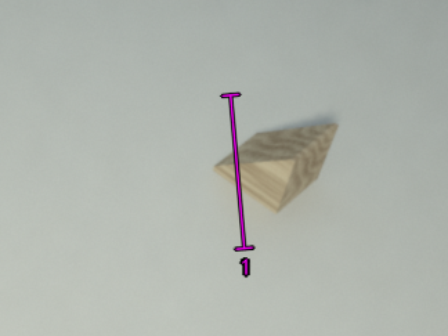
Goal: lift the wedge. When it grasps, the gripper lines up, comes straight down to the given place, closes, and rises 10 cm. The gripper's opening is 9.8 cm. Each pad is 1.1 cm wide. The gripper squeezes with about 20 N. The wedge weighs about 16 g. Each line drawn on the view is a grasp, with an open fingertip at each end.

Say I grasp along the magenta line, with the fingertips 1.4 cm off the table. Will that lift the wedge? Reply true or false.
false
